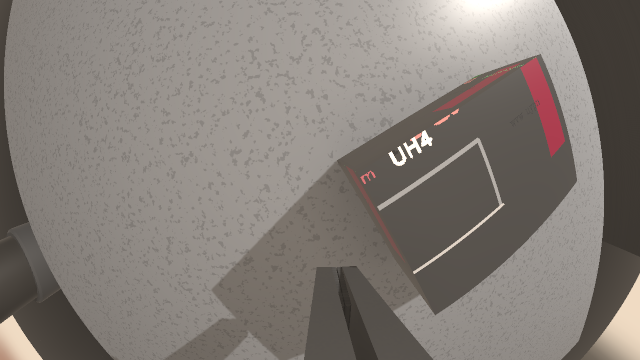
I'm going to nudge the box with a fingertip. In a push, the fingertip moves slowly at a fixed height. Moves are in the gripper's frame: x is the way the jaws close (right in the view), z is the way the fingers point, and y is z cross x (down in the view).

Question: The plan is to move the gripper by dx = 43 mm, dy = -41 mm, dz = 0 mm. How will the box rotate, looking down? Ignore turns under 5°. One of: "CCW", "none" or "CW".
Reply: CW

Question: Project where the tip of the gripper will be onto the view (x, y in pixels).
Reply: (446, 176)

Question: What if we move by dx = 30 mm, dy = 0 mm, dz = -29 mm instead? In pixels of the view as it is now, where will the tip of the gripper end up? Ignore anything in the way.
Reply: (438, 316)

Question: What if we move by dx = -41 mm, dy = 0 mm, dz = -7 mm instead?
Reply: (228, 288)
